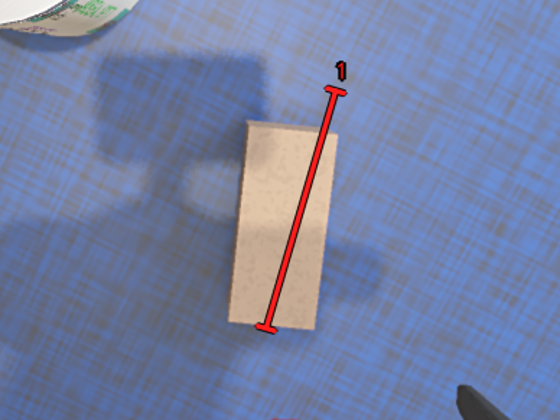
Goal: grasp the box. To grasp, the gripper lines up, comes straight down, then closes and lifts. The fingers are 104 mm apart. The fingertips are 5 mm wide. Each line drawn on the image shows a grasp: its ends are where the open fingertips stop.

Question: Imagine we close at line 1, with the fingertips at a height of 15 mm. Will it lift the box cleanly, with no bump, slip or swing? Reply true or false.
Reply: true
